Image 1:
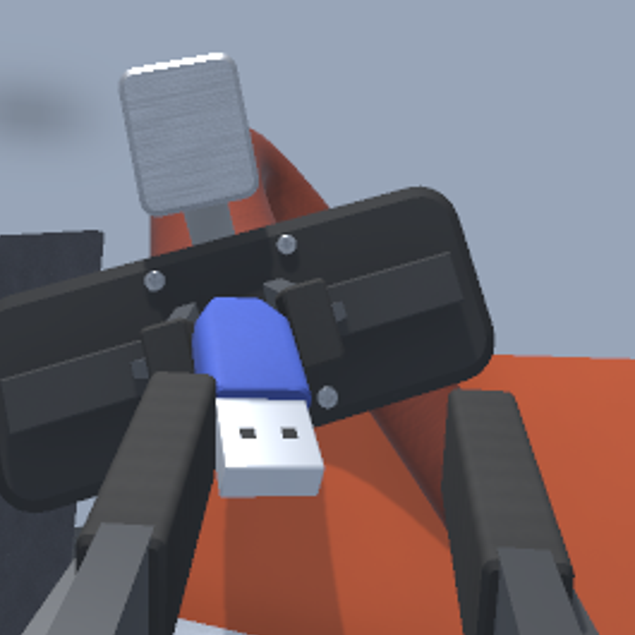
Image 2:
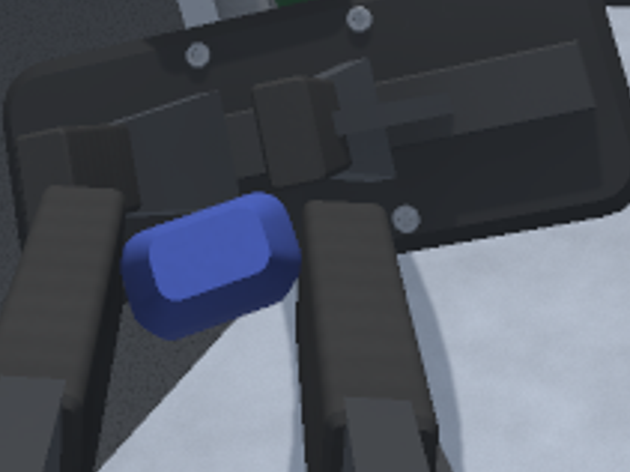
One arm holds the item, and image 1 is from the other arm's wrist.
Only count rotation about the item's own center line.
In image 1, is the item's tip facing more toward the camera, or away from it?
Toward
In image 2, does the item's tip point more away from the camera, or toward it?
Away
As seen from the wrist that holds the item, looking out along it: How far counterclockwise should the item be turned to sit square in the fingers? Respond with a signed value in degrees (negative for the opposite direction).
-21
